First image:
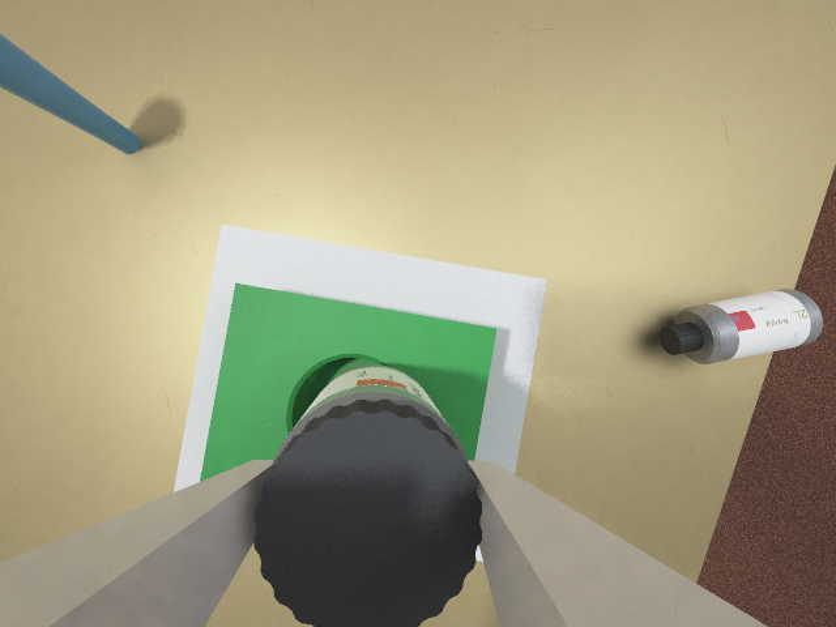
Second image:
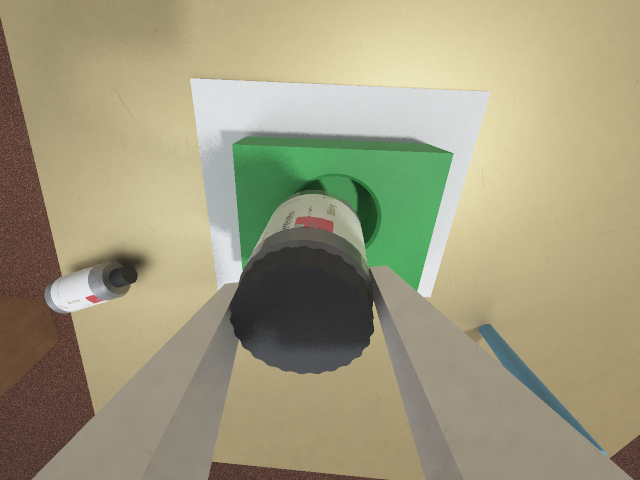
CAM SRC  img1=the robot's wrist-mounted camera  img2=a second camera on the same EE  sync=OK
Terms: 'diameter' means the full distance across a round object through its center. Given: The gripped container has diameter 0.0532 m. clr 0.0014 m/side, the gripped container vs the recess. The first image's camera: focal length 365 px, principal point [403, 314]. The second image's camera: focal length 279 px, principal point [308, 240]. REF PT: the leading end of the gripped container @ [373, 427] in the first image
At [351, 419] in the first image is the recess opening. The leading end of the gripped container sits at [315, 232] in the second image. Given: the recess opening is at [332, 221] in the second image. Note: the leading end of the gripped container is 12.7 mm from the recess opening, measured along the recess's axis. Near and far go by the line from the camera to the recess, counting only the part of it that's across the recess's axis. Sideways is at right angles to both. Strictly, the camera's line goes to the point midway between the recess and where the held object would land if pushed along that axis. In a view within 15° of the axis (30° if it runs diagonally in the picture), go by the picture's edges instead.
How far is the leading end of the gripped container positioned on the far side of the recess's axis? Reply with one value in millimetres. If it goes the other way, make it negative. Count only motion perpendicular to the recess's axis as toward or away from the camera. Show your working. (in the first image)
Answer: The first image: leading end at [373, 427], recess at [351, 419]
The second image: leading end at [315, 232], recess at [332, 221]
Let g be the gap along the axis, d the offset away from the first image's camera, and s the offset to the right in the first image
s ≈ 10.3 mm
In the first image it looks -1.8 mm out along the axis: 0.3 g + 0.95 d - 0.09 s = -1.8
In the second image it looks 4.2 mm out along the axis: 0.4 g - 0.8 d - 0.46 s = 4.2
Solving: g = 12.6 mm, d = -4.9 mm
Final answer: -4.9
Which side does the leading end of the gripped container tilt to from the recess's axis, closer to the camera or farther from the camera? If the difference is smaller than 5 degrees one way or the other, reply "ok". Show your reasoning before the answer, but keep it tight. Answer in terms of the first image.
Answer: Leading end at [373, 427]
50 mm back along its center line: [372, 477]
If it were straight, that would be at [356, 478]
The difference has a component of 6.8 px closer to the camera
At about 3.5 px/mm, that's 6.8 / 3.5 = 1.9 mm
Its back end leans asin(1.9 / 50) = 2° that way, so its leading end points farther from the camera
Final answer: ok
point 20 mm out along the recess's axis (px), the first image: [343, 432]
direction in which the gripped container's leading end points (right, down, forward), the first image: [-0.07, 0.02, 1.00]
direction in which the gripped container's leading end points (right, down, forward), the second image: [0.09, -0.46, 0.88]
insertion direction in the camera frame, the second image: [0.00, -0.45, 0.89]
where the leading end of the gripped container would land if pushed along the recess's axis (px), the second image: [314, 224]
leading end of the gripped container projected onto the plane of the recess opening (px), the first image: [376, 418]
